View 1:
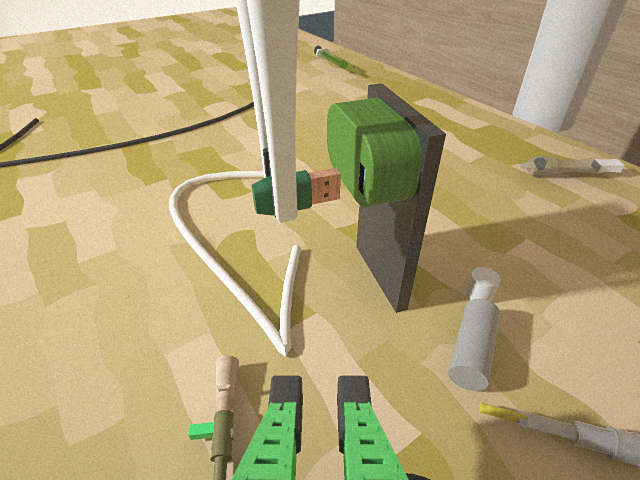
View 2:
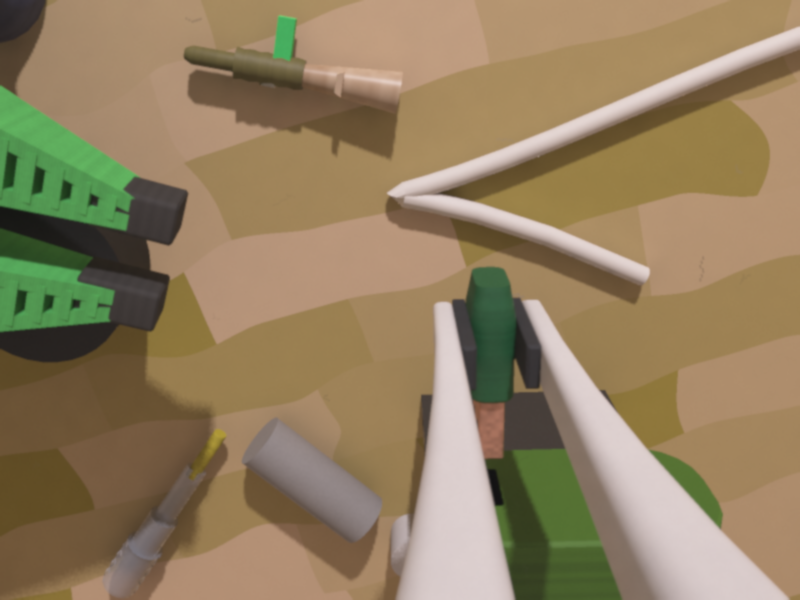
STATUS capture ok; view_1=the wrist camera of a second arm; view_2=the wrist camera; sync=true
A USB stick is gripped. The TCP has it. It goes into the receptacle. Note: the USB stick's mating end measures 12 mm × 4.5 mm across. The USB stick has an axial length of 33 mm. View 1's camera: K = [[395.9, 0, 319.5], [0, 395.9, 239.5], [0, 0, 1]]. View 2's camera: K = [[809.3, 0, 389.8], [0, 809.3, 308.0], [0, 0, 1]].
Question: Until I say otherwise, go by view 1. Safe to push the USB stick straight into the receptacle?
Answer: Yes. It's lined up and straight, so slide it straight in.
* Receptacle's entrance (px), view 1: [361, 179]
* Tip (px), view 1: [338, 183]
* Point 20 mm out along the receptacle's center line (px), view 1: [313, 188]
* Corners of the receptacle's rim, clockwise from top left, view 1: [360, 161], [365, 168], [363, 196], [358, 189]
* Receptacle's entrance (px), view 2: [486, 486]
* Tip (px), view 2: [487, 442]
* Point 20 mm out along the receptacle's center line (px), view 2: [488, 394]
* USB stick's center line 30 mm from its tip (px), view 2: [490, 293]
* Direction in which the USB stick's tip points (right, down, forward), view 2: [0.03, 0.93, 0.36]
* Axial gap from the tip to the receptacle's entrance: 9.9 mm
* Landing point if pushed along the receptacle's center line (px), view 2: [486, 486]
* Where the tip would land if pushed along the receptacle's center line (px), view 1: [361, 179]
